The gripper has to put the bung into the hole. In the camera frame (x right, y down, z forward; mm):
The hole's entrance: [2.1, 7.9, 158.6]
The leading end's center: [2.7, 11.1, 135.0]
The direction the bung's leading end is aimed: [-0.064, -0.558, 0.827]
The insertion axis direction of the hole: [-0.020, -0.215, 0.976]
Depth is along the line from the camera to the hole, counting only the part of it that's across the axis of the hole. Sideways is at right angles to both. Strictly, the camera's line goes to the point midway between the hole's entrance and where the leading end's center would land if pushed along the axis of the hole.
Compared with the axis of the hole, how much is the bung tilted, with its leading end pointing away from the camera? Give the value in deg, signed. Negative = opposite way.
-22
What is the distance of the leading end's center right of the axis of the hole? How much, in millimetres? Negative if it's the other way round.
0
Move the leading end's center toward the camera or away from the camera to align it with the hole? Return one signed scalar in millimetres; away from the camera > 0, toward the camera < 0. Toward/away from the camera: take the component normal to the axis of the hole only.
2
